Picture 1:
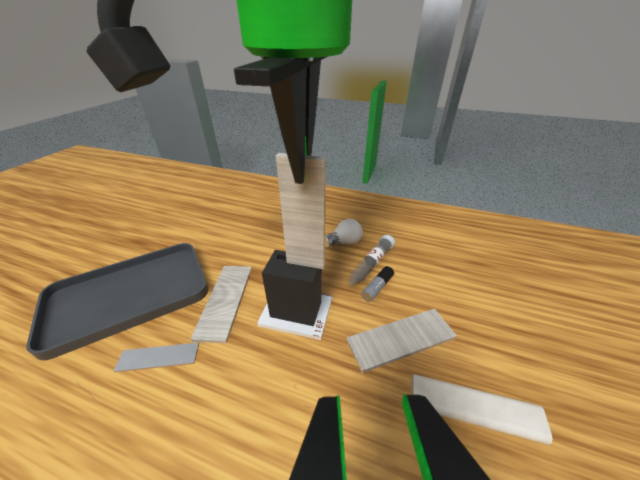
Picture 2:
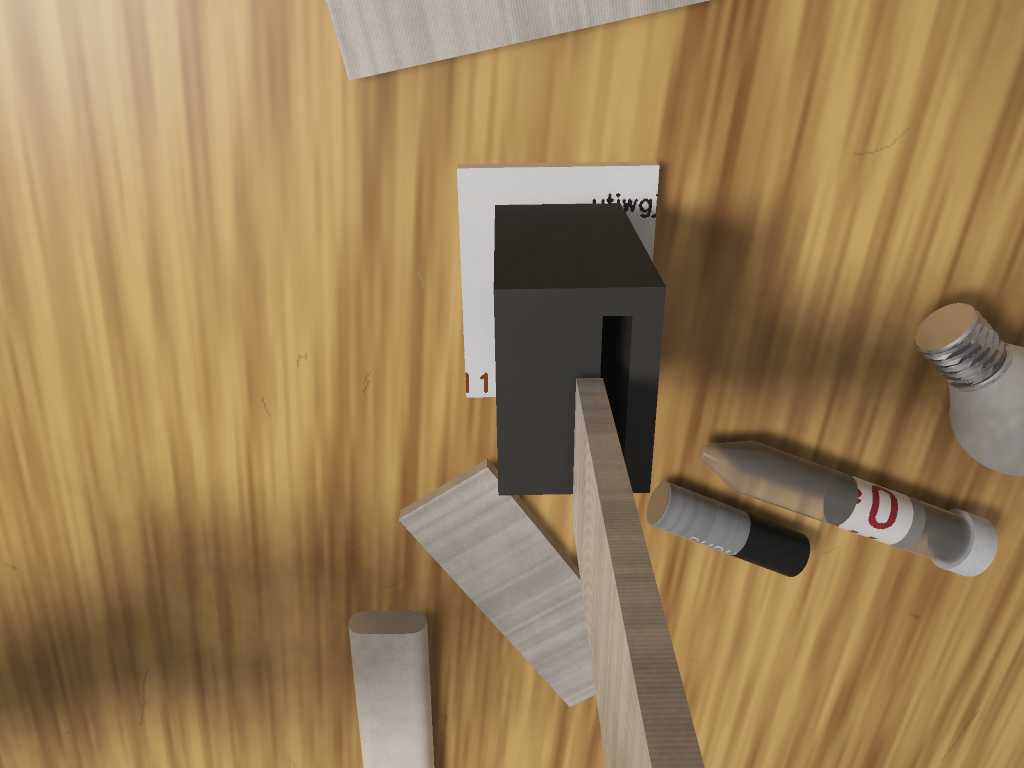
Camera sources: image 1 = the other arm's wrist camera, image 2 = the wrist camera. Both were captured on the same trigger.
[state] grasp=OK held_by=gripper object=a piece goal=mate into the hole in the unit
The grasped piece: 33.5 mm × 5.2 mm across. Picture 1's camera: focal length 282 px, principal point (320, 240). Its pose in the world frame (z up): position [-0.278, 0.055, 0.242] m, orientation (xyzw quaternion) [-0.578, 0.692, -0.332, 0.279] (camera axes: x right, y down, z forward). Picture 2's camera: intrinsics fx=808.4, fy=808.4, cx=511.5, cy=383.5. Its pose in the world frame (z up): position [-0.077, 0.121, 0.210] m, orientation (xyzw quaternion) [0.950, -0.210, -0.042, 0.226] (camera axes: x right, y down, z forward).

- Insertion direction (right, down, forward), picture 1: [0.00, 0.78, 0.62]

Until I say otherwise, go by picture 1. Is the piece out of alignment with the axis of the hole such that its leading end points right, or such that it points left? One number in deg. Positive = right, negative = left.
0.0

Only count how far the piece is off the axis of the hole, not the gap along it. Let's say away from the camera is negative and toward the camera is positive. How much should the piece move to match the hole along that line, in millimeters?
-9 mm
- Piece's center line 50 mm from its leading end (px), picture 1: (303, 217)
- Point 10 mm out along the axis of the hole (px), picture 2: (620, 420)
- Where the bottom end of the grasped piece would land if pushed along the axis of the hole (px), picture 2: (586, 448)

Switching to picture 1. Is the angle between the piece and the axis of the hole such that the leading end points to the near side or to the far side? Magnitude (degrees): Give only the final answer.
0.0°
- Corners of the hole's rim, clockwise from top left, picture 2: (602, 316), (632, 315), (623, 468), (596, 468)
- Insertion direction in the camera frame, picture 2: [-0.01, -0.45, 0.89]
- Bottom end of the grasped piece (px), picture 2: (586, 451)
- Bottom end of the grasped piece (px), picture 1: (305, 264)
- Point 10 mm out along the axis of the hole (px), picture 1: (294, 251)
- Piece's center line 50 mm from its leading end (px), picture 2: (619, 628)
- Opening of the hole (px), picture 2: (613, 395)
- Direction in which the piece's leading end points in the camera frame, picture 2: [-0.01, -0.45, 0.89]
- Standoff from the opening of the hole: 1 mm
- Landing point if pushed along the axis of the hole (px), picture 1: (305, 265)
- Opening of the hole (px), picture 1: (294, 259)
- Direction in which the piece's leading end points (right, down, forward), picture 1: [0.00, 0.78, 0.62]

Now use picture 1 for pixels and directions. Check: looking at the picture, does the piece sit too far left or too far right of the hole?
Too far right

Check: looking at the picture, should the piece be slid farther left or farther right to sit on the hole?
Farther left
